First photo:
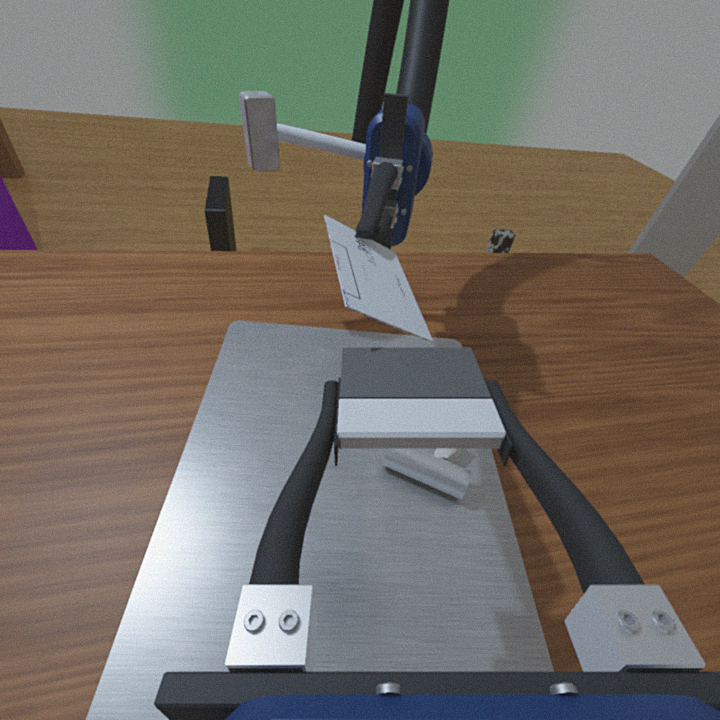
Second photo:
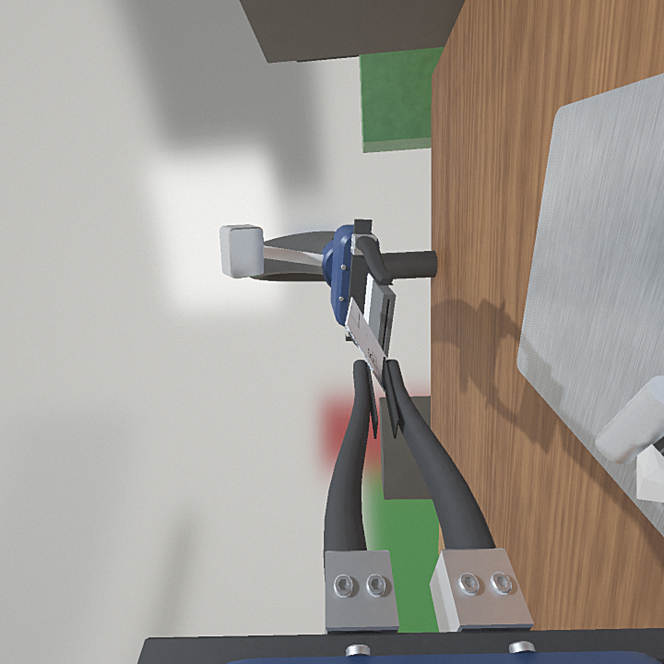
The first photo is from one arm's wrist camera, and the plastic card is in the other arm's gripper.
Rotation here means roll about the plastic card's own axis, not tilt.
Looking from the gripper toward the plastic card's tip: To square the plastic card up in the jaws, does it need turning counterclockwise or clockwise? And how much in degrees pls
30 degrees clockwise
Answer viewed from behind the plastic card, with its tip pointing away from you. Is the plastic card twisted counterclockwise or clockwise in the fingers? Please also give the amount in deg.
30 degrees counterclockwise
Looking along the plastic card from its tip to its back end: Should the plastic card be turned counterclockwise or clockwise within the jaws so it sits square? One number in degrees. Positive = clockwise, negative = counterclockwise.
-30
